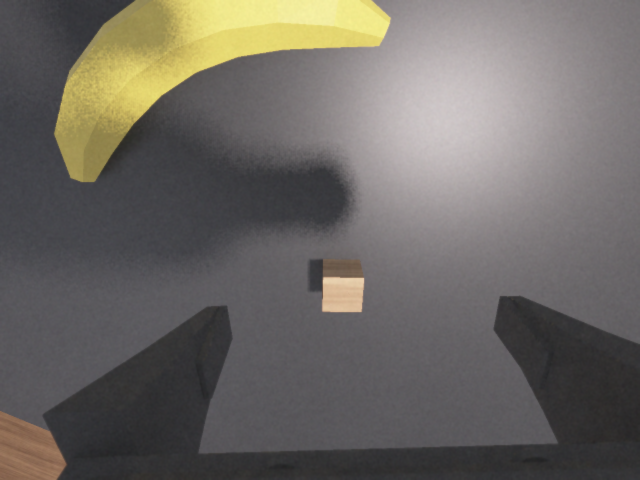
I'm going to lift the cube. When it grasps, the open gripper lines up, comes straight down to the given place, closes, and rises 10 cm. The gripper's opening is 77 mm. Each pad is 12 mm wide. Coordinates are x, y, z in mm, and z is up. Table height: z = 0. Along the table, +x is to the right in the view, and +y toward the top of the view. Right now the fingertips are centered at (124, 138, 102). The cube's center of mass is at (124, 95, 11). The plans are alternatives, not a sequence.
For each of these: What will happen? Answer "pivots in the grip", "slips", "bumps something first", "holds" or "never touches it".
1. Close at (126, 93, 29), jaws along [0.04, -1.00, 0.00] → never touches it
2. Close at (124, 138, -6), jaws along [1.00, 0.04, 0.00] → bumps something first
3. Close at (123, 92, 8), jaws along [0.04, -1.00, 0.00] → holds
